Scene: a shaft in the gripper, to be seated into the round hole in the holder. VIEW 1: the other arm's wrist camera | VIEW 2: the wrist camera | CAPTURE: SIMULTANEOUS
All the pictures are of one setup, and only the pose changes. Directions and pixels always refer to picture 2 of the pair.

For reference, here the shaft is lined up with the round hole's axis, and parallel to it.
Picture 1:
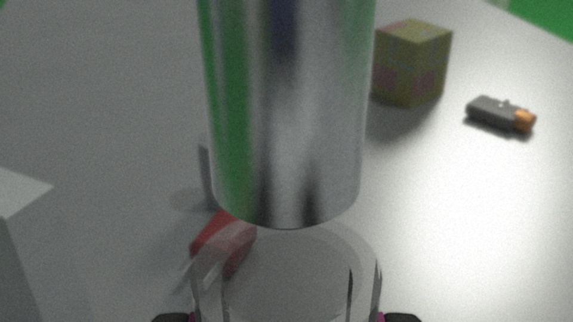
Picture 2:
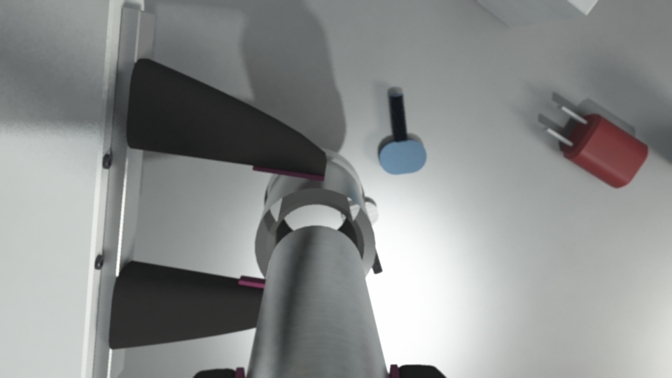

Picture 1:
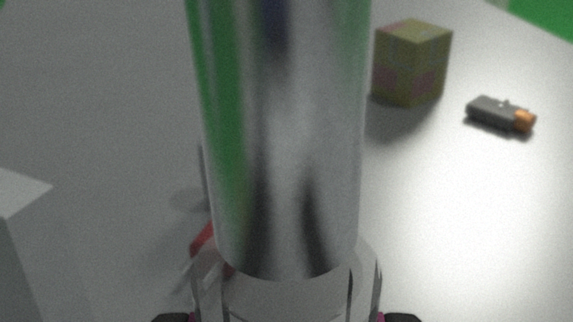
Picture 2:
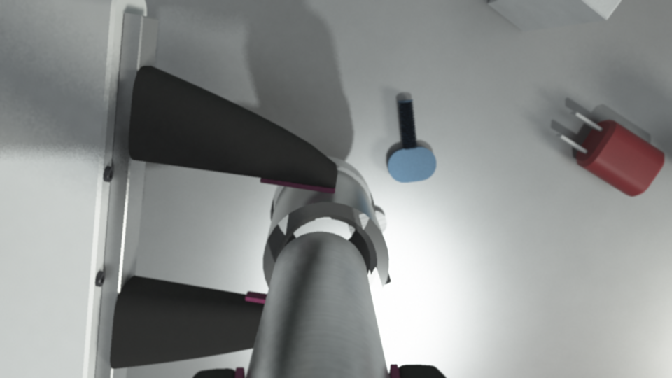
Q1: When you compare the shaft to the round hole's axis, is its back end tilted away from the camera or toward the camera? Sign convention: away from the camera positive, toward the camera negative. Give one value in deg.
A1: -1.7
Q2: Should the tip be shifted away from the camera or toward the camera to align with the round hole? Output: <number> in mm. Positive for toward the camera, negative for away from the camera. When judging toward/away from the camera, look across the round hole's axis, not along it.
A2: 0
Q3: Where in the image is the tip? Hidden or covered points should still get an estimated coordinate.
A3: [320, 274]
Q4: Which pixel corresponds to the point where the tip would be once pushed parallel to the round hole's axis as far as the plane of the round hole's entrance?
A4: [319, 263]
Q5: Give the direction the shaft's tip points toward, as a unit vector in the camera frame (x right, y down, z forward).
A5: [-0.02, -0.18, 0.98]

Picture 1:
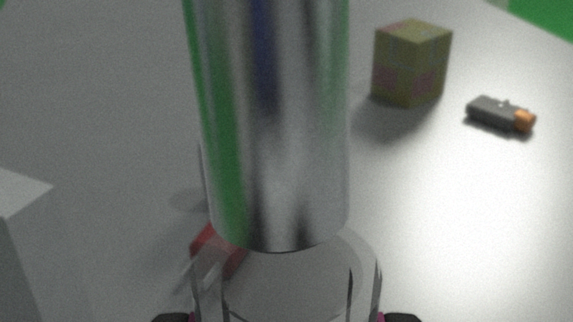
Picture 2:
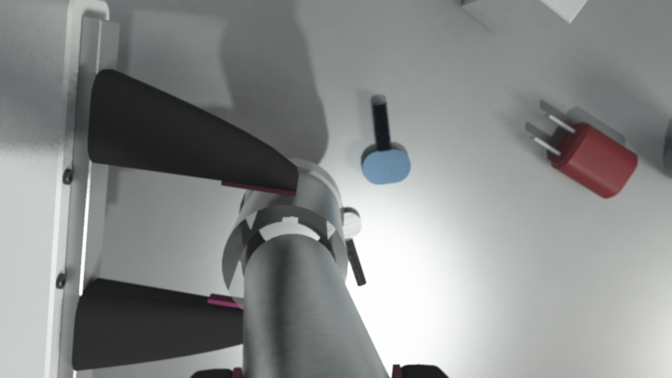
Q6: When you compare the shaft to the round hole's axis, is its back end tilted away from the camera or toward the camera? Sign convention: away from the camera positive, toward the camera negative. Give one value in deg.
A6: -2.8
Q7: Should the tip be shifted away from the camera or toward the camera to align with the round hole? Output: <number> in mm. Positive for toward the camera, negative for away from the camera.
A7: -1
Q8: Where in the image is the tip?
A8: [291, 277]
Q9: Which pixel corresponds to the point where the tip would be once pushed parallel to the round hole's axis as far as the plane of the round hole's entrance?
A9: [292, 263]
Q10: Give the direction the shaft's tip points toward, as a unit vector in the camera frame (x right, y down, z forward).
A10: [-0.14, -0.17, 0.98]

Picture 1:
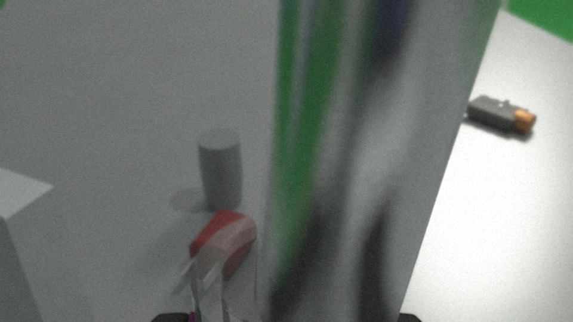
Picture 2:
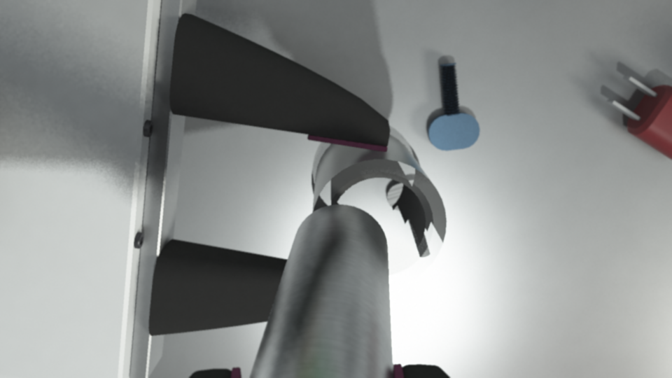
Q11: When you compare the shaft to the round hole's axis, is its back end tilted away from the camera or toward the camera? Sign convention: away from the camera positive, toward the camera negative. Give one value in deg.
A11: 3.7
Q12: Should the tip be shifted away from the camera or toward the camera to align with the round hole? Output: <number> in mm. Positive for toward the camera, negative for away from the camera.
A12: 4
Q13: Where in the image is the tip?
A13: [340, 246]
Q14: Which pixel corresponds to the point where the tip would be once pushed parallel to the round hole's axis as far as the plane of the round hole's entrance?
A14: [340, 244]
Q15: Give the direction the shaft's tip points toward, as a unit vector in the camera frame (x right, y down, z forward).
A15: [0.06, -0.31, 0.95]
